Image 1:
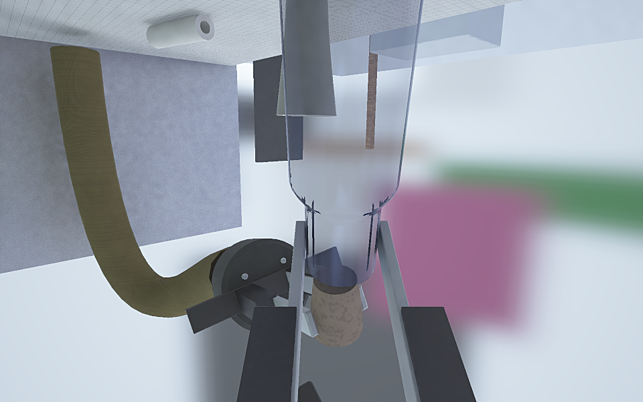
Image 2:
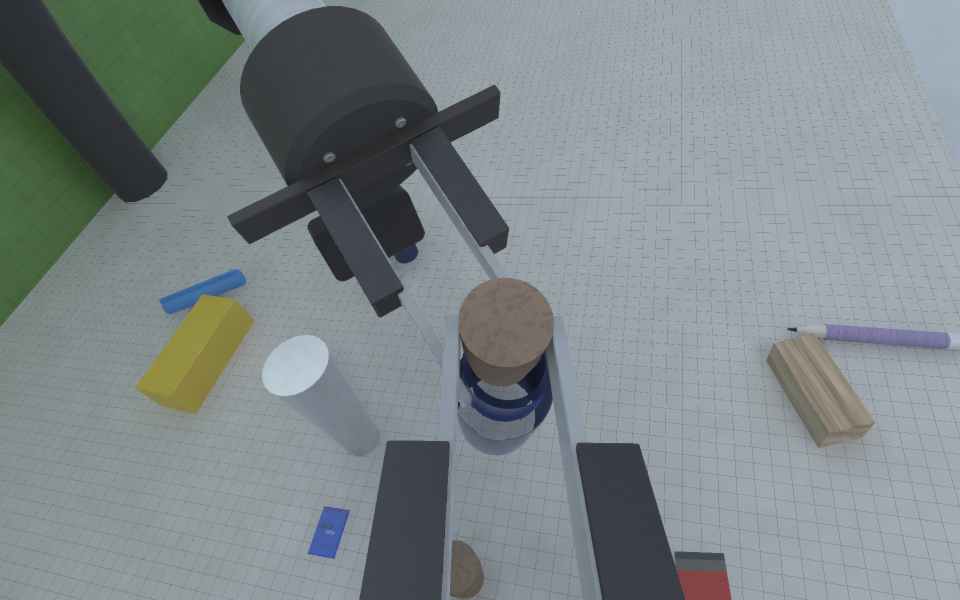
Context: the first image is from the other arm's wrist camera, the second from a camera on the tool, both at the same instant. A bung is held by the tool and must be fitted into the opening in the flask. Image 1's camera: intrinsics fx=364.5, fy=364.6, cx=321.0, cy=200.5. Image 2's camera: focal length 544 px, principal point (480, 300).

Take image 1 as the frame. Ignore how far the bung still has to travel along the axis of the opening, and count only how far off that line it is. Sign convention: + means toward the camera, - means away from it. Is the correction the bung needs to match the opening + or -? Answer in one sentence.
The correction is -.

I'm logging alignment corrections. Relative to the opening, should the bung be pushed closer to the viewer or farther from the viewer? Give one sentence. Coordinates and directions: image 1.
It should be pushed farther from the viewer.

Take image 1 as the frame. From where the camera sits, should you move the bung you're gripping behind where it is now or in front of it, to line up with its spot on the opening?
Behind

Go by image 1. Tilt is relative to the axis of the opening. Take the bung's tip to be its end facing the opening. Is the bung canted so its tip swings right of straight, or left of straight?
Left

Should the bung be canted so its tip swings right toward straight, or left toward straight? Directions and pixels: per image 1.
Right

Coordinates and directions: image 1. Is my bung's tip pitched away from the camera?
Yes.

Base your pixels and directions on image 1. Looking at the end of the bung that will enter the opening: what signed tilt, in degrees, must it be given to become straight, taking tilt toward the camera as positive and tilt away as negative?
2°

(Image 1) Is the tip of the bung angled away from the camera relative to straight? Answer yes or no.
yes

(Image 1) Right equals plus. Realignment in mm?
2.4 mm
